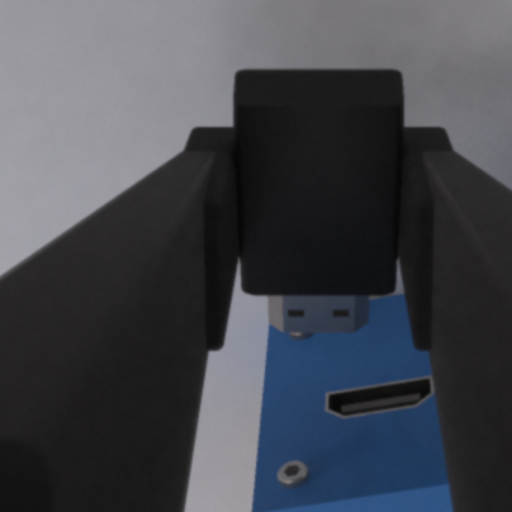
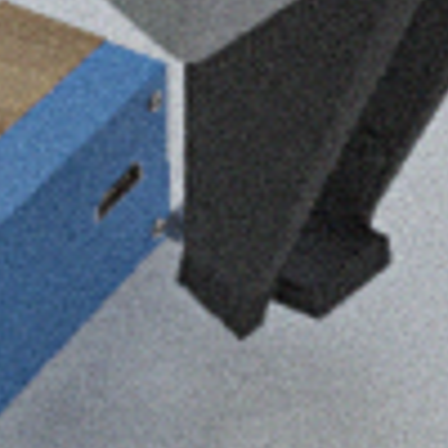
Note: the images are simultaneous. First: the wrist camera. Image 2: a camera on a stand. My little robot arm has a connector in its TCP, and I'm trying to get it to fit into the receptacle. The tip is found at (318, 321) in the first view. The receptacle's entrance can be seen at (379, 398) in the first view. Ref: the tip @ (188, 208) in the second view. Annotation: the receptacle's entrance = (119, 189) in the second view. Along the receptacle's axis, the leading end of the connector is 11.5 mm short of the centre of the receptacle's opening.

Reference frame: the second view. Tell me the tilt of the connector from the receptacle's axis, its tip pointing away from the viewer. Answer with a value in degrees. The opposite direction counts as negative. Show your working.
If it were straight, the connector would be seen about 66° from end-on
It's seen about 48° from end-on
Its tail end leans 66 - 48 = 18° toward the viewer, so its tip points away from the viewer
Final answer: 18
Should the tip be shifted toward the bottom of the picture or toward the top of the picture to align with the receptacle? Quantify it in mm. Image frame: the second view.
1.5 mm down
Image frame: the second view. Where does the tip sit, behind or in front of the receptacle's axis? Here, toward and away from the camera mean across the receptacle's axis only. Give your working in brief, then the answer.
The second view: tip at (188, 208), receptacle at (119, 189)
The first view: tip at (318, 321), receptacle at (379, 398)
Let g be the gap along the axis, d the offset away from the second view's camera, and s the offset downward in the second view
s ≈ -1.5 mm
In the second view it looks 13.6 mm out along the axis: 0.9 g + 0.44 d = 13.6
In the first view it looks -5.6 mm across the axis (right is positive): -0.58 d + 0.81 s = -5.6
Solving: g = 11.4 mm, d = 7.6 mm
Final answer: behind
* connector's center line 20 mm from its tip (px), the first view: (318, 219)
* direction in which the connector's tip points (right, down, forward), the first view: [0.00, 0.78, 0.63]
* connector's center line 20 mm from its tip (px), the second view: (263, 239)
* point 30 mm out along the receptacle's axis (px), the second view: (256, 243)
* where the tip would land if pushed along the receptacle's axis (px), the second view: (138, 188)
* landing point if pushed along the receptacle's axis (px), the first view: (336, 385)
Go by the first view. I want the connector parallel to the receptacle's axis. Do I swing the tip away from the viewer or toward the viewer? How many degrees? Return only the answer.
14 deg toward
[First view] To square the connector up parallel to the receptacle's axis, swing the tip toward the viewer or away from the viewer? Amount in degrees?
14 deg toward
